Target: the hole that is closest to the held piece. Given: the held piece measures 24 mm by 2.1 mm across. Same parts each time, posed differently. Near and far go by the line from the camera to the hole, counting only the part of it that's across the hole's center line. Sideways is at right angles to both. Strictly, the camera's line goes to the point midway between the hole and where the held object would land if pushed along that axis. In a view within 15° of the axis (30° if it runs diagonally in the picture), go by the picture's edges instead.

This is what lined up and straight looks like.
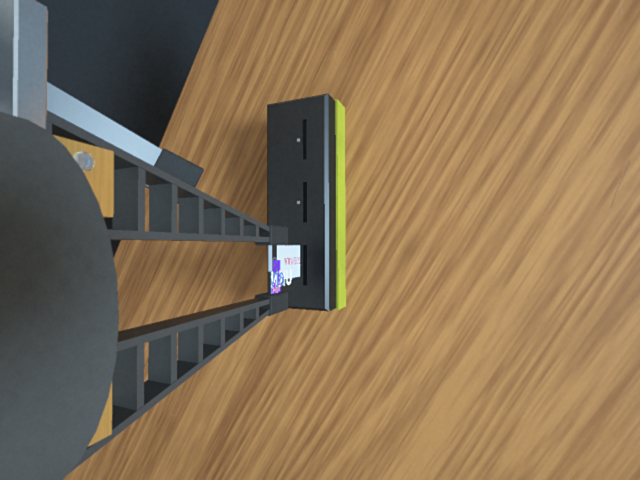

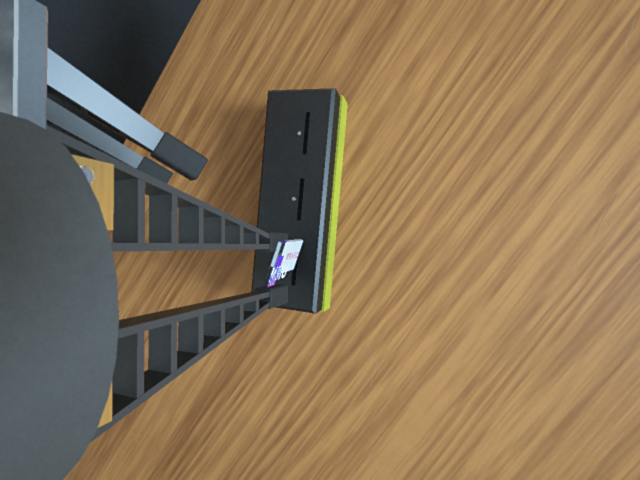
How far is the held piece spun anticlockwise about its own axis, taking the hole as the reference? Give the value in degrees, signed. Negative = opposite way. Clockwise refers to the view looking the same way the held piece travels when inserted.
-15

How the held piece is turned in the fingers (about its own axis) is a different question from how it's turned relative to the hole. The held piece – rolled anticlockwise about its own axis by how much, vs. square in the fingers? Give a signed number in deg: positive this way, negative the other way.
-21

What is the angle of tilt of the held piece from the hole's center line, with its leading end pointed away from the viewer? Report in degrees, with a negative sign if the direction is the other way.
-1

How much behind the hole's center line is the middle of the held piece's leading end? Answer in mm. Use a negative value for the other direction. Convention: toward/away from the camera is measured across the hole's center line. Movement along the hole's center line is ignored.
-1
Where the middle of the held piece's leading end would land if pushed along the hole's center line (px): [295, 259]

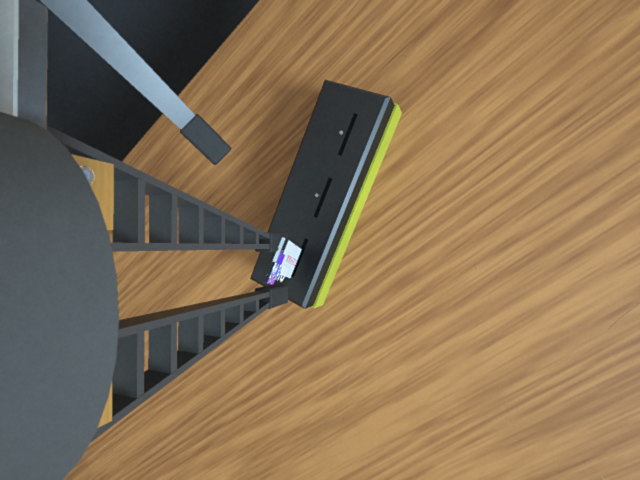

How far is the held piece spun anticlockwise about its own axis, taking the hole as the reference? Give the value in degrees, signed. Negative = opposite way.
5

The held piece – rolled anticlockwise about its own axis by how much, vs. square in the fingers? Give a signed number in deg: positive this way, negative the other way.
-20

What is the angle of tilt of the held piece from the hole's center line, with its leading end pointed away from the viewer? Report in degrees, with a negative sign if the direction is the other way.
12

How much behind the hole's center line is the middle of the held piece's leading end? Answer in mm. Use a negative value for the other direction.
2
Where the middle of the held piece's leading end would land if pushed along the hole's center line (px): [297, 267]

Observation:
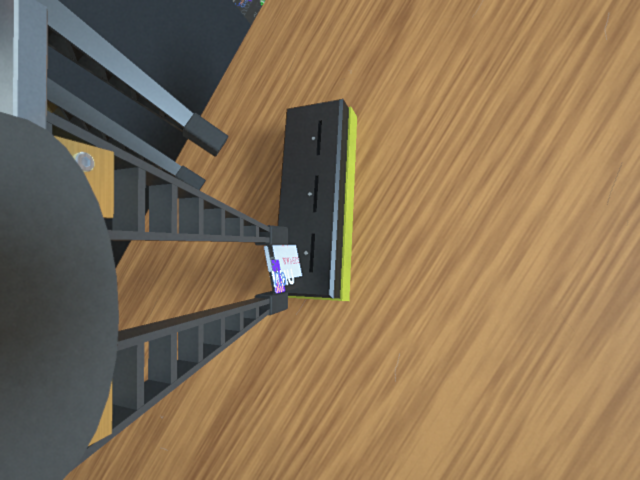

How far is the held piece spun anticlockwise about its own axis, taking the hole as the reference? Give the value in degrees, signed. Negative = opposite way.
12

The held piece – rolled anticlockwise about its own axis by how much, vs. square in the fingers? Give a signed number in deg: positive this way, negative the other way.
12

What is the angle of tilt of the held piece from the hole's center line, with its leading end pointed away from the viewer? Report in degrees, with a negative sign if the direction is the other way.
3
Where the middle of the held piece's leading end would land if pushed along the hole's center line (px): [308, 268]

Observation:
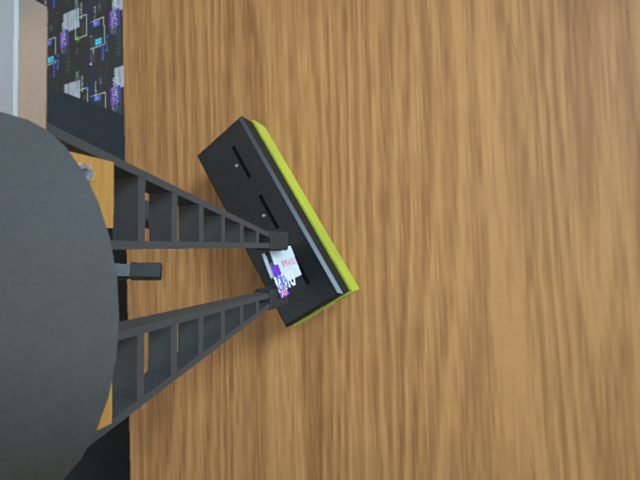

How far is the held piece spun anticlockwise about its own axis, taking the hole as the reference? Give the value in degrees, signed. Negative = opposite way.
-12

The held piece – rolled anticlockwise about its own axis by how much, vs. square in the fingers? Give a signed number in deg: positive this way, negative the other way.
20

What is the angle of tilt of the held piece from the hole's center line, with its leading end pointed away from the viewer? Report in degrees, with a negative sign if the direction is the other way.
3

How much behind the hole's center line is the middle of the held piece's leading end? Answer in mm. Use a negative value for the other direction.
0
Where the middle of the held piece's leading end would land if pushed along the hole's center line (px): [298, 265]

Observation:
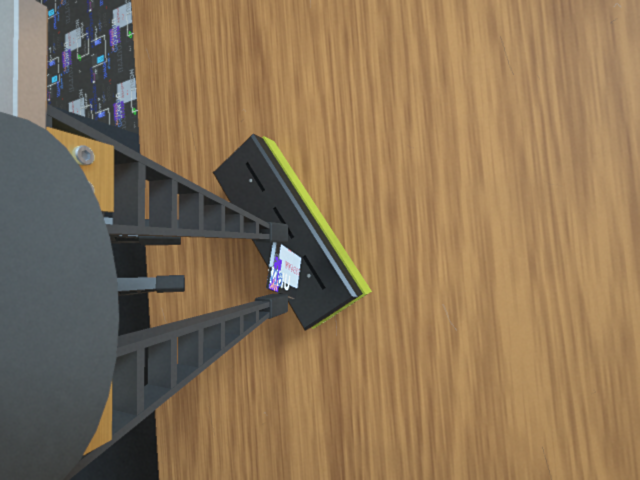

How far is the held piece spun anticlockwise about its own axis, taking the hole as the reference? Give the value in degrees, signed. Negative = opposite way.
-34

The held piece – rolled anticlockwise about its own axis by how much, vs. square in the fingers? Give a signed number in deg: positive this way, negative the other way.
0

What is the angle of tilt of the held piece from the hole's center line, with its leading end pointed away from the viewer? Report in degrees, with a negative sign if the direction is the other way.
6

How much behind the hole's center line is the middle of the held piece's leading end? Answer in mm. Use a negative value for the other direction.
3
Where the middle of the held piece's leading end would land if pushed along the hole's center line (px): [310, 275]

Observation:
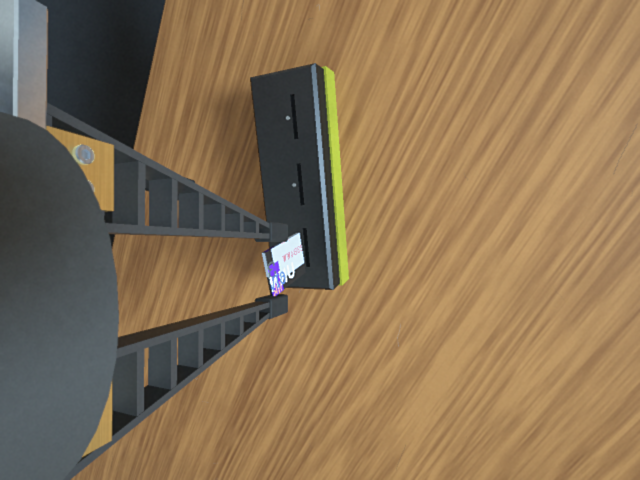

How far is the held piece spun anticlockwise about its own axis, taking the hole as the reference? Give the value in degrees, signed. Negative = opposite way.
0

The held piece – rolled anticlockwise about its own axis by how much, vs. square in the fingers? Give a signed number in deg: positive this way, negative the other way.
-2

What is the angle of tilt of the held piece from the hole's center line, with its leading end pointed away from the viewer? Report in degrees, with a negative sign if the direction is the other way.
-10

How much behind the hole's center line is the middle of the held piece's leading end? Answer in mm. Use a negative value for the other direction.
-2
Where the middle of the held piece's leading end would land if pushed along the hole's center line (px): [310, 247]

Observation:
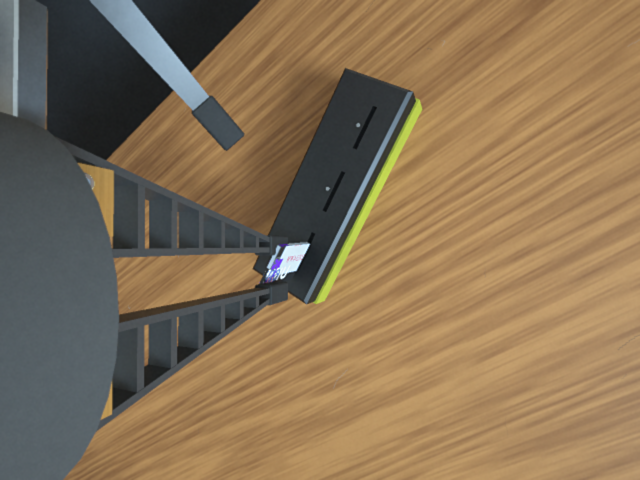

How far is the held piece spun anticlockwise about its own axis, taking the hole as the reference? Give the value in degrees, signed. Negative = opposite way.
-2

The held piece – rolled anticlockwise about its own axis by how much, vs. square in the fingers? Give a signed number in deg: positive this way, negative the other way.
-31

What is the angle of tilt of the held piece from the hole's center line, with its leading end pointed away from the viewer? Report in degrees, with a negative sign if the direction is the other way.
-2

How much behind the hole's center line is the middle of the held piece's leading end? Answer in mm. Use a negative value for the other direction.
3
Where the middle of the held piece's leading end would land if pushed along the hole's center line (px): [300, 260]
